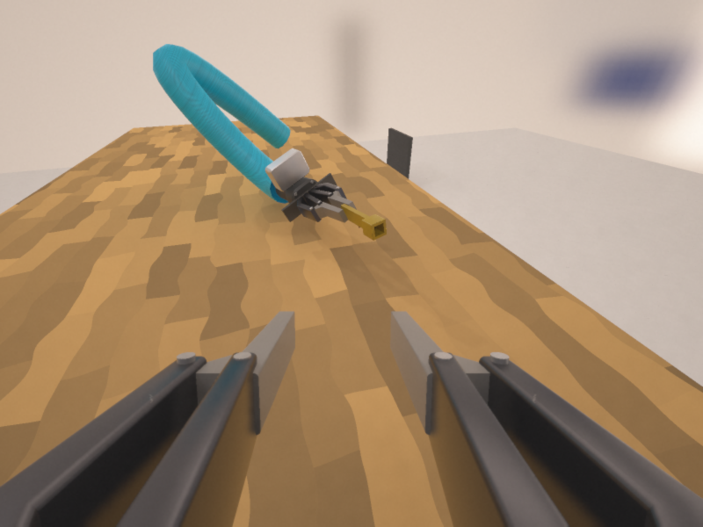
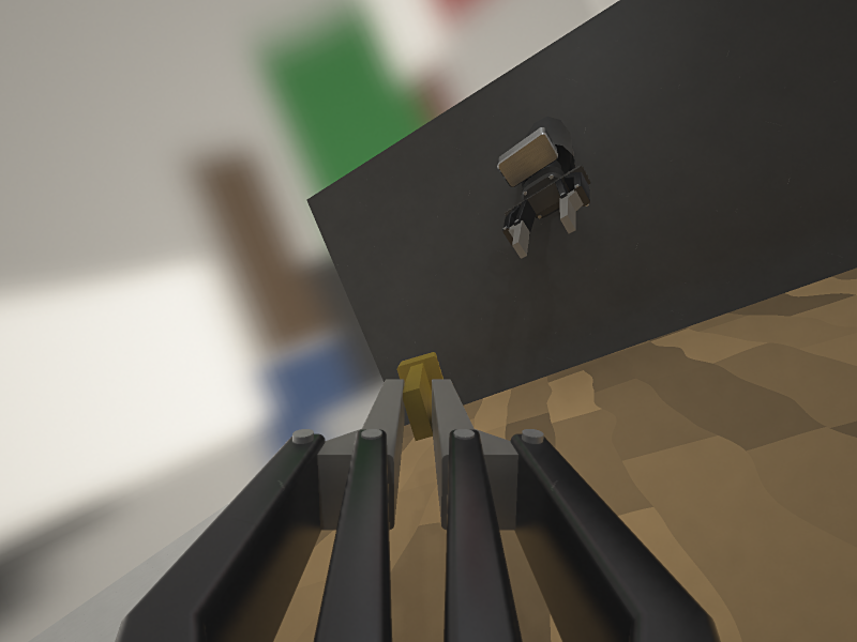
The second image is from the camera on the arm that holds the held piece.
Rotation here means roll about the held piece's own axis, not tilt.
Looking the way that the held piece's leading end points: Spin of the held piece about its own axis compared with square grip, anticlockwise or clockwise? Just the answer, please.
anticlockwise
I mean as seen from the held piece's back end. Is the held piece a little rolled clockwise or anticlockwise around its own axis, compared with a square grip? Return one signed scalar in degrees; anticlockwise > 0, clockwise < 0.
17
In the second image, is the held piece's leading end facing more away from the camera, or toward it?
away
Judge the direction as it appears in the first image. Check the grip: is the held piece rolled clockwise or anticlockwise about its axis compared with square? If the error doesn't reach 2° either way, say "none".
clockwise
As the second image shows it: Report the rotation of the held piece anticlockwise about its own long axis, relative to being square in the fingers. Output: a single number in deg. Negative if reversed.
17
